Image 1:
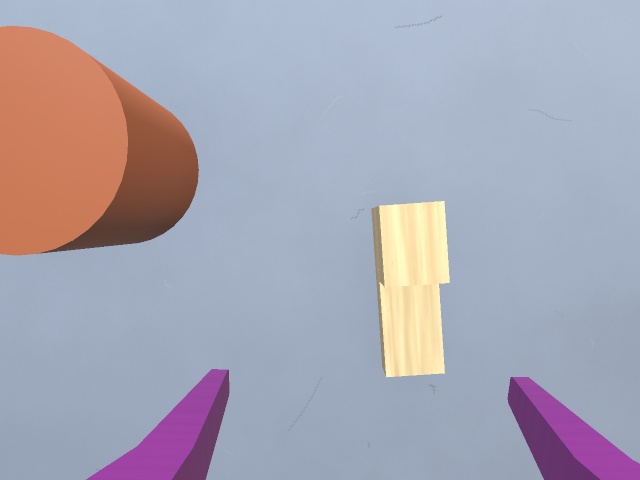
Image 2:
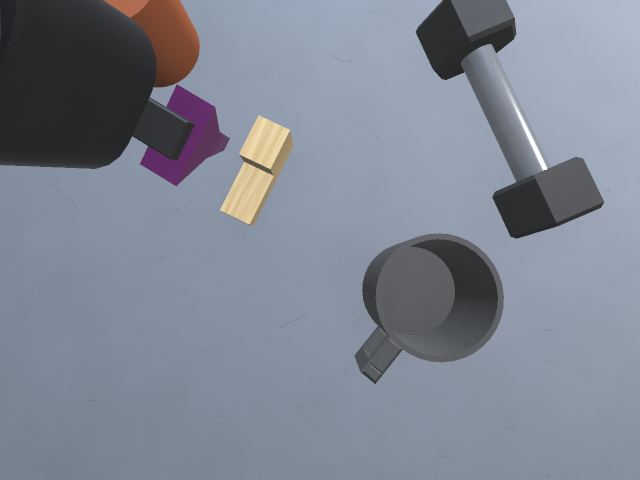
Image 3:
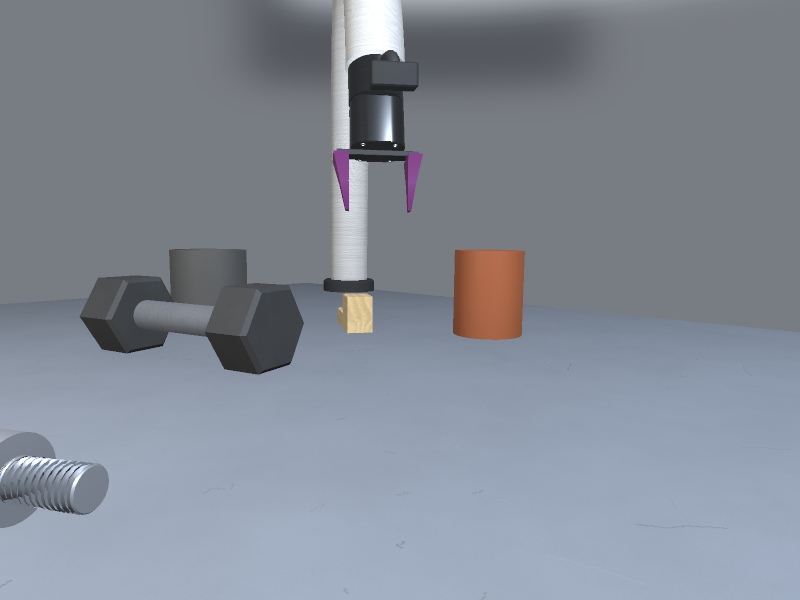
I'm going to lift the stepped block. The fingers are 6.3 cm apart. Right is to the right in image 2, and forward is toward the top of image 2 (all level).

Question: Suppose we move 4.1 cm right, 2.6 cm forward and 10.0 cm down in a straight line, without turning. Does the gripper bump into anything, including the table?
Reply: No.
